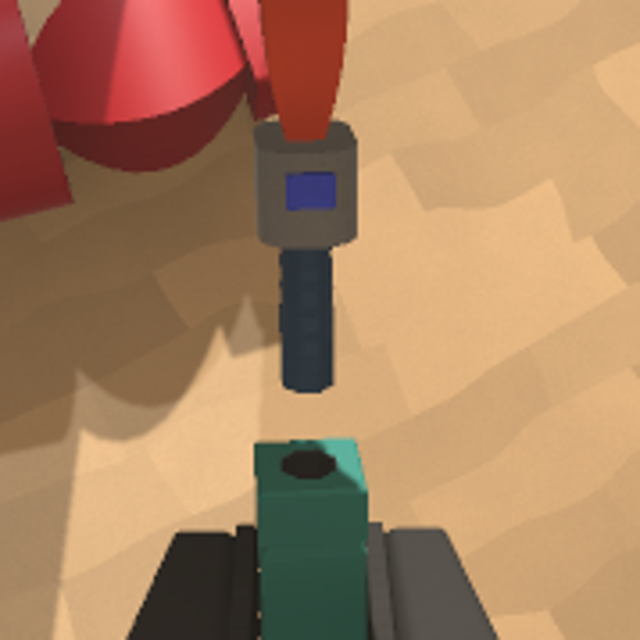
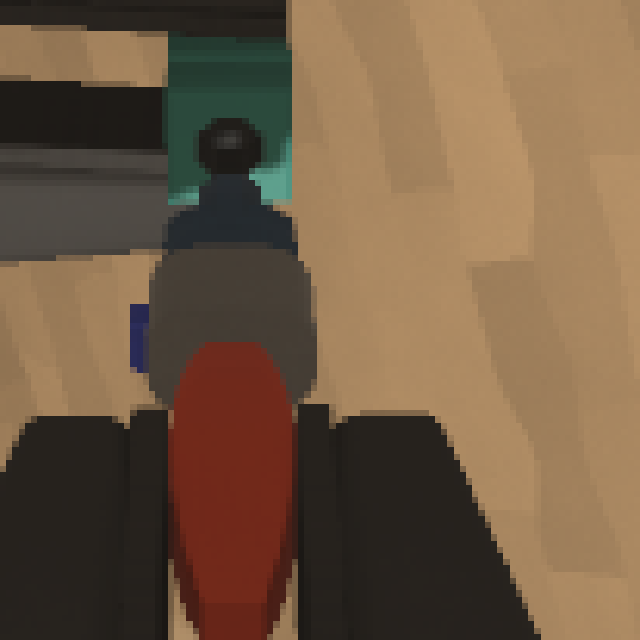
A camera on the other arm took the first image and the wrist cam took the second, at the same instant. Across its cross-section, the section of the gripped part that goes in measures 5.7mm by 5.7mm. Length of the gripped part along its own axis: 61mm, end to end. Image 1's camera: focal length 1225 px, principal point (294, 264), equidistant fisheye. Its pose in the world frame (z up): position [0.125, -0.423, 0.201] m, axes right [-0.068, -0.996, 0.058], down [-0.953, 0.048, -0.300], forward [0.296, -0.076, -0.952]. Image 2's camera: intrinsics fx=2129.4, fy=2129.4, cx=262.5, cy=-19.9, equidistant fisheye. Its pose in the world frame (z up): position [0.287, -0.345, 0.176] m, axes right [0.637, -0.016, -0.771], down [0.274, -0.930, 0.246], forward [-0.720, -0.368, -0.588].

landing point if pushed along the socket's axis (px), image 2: (229, 148)
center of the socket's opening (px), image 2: (229, 148)
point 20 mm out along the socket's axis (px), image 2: (230, 250)
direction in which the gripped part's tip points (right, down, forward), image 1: [0.02, 0.93, 0.36]

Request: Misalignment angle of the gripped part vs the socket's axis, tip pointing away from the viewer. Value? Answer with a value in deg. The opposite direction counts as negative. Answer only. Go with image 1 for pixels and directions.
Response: 0
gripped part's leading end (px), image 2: (230, 199)
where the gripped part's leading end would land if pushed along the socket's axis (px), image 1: (308, 464)
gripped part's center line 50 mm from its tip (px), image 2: (232, 526)
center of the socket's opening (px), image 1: (308, 464)
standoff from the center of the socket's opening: 10.5 mm
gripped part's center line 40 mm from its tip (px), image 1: (302, 17)
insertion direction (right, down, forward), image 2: [-0.02, -0.37, 0.93]
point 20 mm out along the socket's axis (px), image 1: (306, 302)
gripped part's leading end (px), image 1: (307, 381)
